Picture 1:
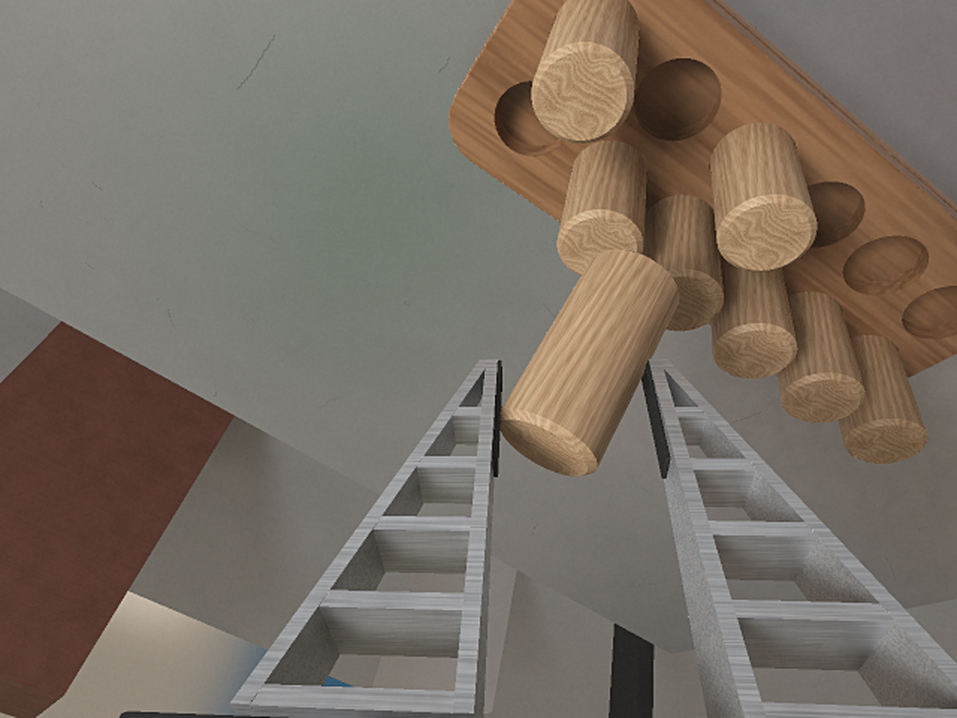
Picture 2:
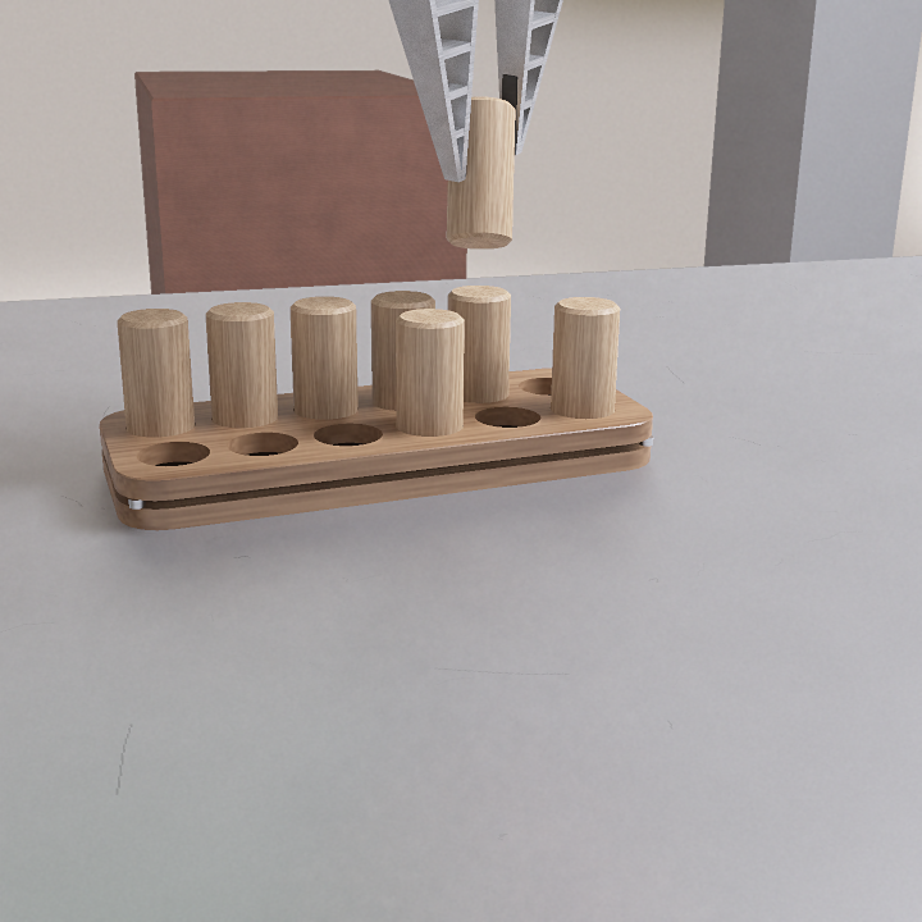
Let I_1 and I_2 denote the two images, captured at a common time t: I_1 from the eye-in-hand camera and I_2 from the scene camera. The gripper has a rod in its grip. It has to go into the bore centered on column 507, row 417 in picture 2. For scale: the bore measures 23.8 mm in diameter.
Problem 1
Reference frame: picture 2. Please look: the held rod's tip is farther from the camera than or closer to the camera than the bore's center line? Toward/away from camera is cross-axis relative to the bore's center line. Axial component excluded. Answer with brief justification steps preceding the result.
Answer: Picture 2: tip at x=479, y=243, bore at x=507, y=417
Picture 1: tip at x=634, y=280, bore at x=677, y=101
Let g be the gap along the axis, d the offset away from picture 2's camera, and s the offset to the right in picture 2
s ≈ -11.5 mm
In picture 2 it looks 61.4 mm out along the axis: 0.95 g + 0.32 d = 61.4
In picture 1 it looks -10.8 mm across the axis (right is positive): -0.92 d - 0.38 s = -10.8
Solving: g = 59.1 mm, d = 16.5 mm
So: Farther

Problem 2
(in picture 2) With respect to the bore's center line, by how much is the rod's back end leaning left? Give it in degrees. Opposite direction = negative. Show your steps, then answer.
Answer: Tip at x=479, y=243
30 mm back along its center line: x=481, y=160
If it were straight, that would be at x=480, y=157
The difference has a component of 0.4 px right
At about 2.84 px/mm, that's 0.4 / 2.84 = 0.1 mm
Its back end leans asin(0.1 / 30) = 0° that way
So: 0

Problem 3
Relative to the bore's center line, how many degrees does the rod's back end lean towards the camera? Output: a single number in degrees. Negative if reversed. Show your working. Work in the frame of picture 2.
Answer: If it were straight, the rod would be seen about 79° from end-on
It's seen about 102° from end-on
Its back end leans 102 - 79 = 23° farther from the camera, so its tip points closer to the camera
So: -23
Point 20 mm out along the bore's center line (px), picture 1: x=677, y=134
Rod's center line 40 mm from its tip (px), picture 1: x=562, y=412
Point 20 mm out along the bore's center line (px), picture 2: x=509, y=363
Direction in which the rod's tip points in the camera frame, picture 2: [-0.03, 1.00, -0.03]
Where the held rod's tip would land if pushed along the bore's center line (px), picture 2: x=476, y=402
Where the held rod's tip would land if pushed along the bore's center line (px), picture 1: x=641, y=160

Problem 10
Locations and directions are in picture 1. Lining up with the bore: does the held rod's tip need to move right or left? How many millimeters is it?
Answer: Right, 9.7 mm

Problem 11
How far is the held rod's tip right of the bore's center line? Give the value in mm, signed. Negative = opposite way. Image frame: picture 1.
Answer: -9.7
